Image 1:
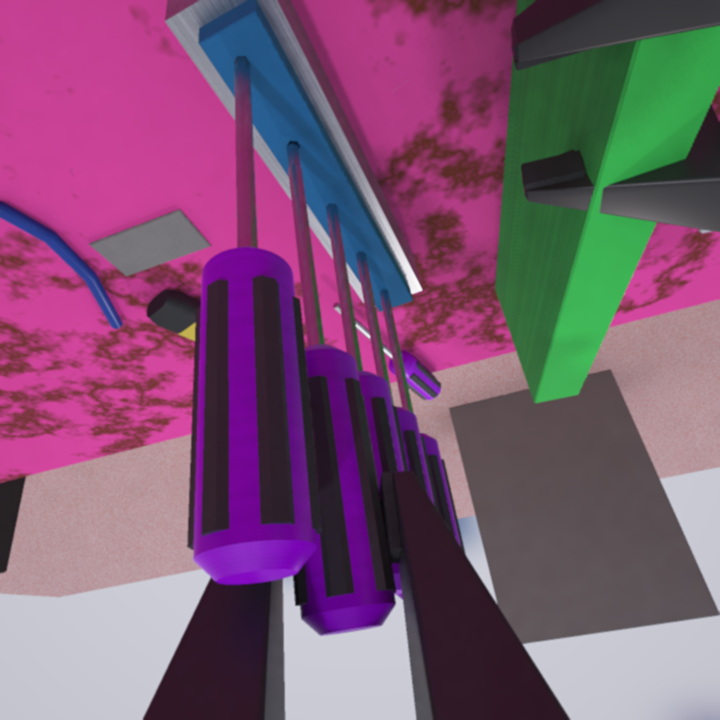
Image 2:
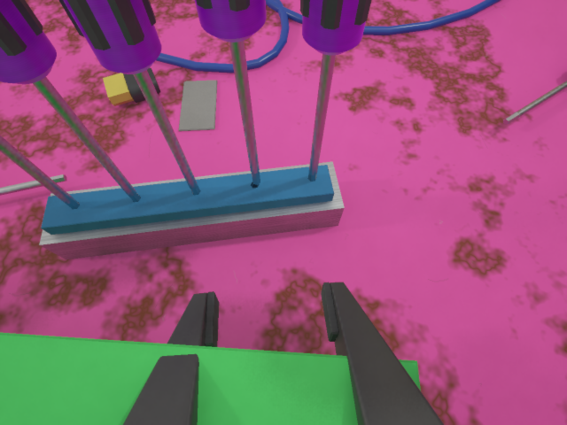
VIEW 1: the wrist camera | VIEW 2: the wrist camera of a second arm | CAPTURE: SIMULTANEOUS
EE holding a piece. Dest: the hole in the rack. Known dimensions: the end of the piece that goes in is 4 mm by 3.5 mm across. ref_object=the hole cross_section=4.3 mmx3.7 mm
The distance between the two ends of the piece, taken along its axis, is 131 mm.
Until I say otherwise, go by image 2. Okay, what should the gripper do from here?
Turn the piece 23 deg counterclockwise, as seen from its back end. Move the piece 1.1 mm left. Then push it straight in.
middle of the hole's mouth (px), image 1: (293, 146)
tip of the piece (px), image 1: (292, 148)
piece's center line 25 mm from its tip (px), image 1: (299, 205)
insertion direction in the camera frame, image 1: [-0.13, -0.86, 0.50]
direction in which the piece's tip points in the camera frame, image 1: [-0.14, -0.85, 0.50]
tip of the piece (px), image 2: (256, 181)
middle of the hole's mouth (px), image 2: (254, 184)
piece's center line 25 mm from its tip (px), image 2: (251, 148)
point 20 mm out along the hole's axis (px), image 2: (250, 159)
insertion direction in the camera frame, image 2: [0.00, 0.45, 0.89]
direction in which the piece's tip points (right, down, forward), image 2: [0.00, 0.44, 0.90]
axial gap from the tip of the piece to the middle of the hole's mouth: 2.5 mm
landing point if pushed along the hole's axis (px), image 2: (257, 184)
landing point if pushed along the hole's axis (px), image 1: (291, 143)
